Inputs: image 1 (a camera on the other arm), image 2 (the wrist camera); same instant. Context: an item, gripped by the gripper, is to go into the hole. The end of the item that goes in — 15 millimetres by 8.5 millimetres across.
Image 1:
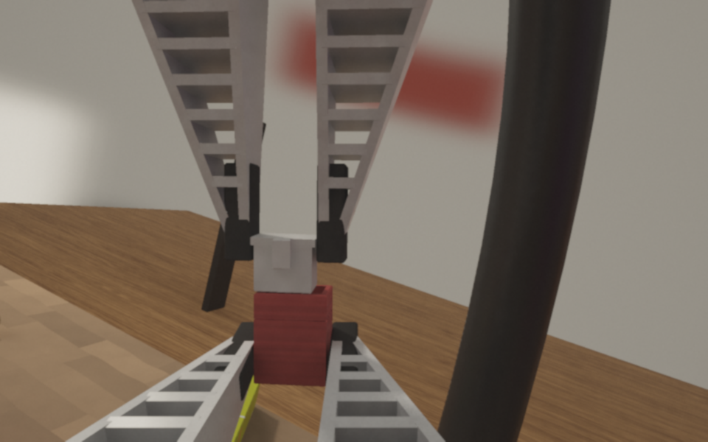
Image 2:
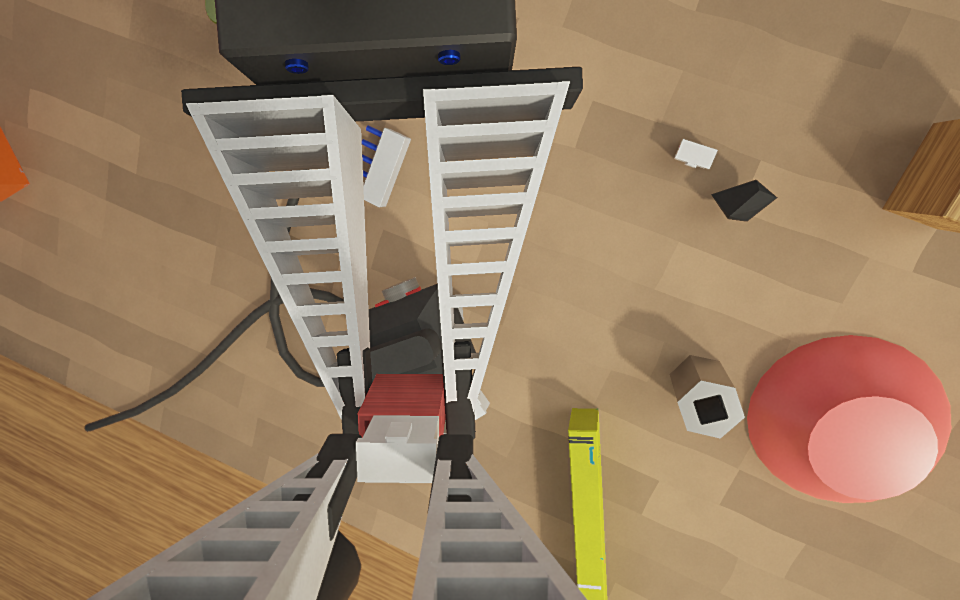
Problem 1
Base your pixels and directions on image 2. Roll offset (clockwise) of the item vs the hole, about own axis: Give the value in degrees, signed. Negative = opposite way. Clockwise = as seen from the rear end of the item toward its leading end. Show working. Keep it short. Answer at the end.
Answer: Across its leading end, its midline runs from (374, 431) to (439, 432)
Matched to the hole, that would run from (374, 431) to (439, 432)
So it's rolled about 0°
So: 0

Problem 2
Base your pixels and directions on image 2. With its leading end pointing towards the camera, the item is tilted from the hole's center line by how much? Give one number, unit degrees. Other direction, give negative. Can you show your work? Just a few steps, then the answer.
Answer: If it were straight, the item would be seen about 30° from end-on
It's seen about 28° from end-on
Its rear end leans 30 - 28 = 2° towards the camera, so its leading end points away from the camera
So: -2

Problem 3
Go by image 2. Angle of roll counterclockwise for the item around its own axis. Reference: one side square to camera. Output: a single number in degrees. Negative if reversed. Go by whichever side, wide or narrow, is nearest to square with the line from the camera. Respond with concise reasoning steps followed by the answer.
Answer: Across its leading end, its midline runs from (374, 431) to (439, 432)
Square to the camera, that would run from (376, 422) to (437, 441)
So it's rolled about 18° counterclockwise
So: 18

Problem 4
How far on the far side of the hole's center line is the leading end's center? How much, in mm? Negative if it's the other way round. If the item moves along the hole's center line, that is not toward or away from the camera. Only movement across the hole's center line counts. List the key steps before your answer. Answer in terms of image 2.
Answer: Image 2: leading end at (406, 432), hole at (398, 438)
Image 1: leading end at (286, 288), hole at (295, 288)
Let g be the gap along the axis, d the offset away from image 2's camera, and s the offset to the right in image 2
s ≈ 1.4 mm
In image 2 it looks -1.8 mm out along the axis: 0.51 g + 0.86 d - 0.01 s = -1.8
In image 1 it looks 0.2 mm out along the axis: 0.98 g + 0.19 d + 0.1 s = 0.2
Solving: g = 0.5 mm, d = -2.4 mm
So: -2.4

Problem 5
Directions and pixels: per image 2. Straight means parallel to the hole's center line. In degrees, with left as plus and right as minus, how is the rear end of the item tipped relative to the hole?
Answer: +2°

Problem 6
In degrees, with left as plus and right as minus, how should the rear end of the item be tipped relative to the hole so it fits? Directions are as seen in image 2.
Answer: -2°

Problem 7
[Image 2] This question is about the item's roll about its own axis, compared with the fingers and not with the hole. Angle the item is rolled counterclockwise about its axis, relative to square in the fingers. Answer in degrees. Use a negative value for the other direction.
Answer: 0
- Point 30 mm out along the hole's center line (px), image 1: (296, 177)
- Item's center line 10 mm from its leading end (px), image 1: (286, 251)
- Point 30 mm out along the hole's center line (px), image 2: (374, 524)
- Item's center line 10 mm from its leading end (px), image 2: (399, 453)
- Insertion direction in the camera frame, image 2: [-0.01, -0.27, 0.96]
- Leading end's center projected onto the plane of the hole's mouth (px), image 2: (407, 431)
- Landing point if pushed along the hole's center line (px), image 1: (286, 290)

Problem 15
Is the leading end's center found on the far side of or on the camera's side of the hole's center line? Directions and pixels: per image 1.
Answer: Camera's side
